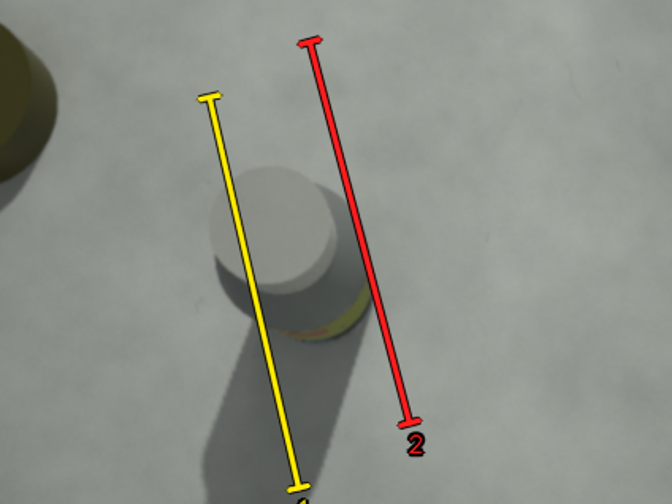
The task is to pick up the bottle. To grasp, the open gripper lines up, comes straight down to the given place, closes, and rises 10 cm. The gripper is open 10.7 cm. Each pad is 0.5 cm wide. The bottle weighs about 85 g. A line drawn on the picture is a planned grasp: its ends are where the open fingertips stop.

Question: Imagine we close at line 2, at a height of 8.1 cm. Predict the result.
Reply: The fingers miss it, and close on air.
